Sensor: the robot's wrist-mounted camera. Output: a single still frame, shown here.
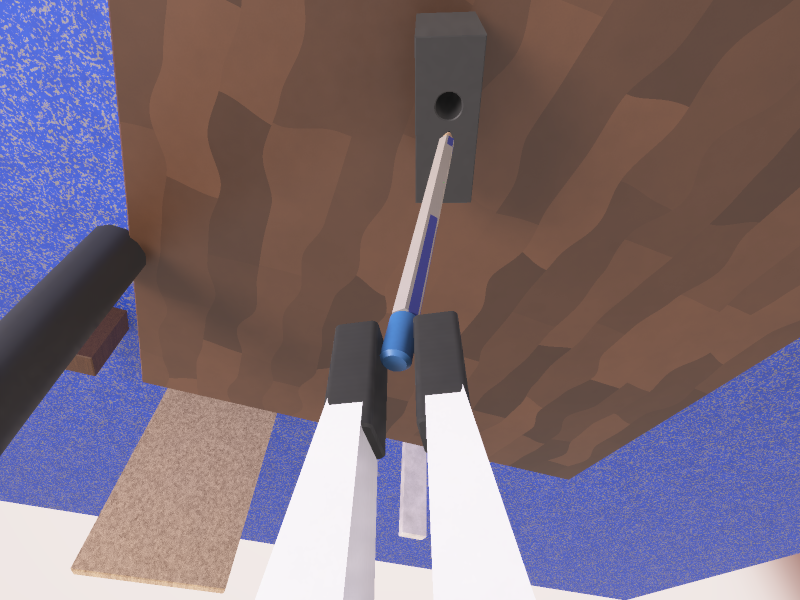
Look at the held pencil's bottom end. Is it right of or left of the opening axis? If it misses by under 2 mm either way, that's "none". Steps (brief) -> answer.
Leading end at (449, 131), opening at (448, 106)
Gap along the axis ≈ 25.7 mm
Pushed straight in, it lands at (447, 112)
Its miss has a component of 2.4 px left
Scale that way ≈ 1.92 px/mm
Offset = 2.4 / 1.92 = 1.2 mm
Final answer: none
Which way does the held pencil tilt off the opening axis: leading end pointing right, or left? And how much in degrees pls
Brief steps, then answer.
Leading end at (449, 131)
50 mm back along its center line: (438, 177)
If it were straight, that would be at (454, 180)
The difference has a component of 15.8 px left
At about 2.55 px/mm, that's 15.8 / 2.55 = 6.2 mm
Its tail end leans asin(6.2 / 50) = 7° that way, so its leading end points right
Final answer: 7° right
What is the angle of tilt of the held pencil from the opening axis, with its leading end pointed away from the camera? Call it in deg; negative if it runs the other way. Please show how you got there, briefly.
Leading end at (449, 131)
50 mm back along its center line: (438, 177)
If it were straight, that would be at (454, 180)
The difference has a component of 5.3 px towards the camera
At about 2.32 px/mm, that's 5.3 / 2.32 = 2.3 mm
Its tail end leans asin(2.3 / 50) = 3° that way, so its leading end points away from the camera
Final answer: 3
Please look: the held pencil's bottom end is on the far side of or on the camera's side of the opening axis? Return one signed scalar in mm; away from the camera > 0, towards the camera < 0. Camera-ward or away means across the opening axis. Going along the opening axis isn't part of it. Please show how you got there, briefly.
Leading end at (449, 131), opening at (448, 106)
Gap along the axis ≈ 25.7 mm
Pushed straight in, it lands at (447, 112)
Its miss has a component of 6.0 px away from the camera
Scale that way ≈ 1.96 px/mm
Offset = 6.0 / 1.96 = 3.1 mm
Final answer: 3.1
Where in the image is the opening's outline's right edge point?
(462, 103)
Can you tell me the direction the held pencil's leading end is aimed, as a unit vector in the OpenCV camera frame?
[0.17, -0.66, 0.73]
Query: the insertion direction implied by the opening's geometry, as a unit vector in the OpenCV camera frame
[0.04, -0.68, 0.73]
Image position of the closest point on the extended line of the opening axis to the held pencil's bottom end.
(451, 124)
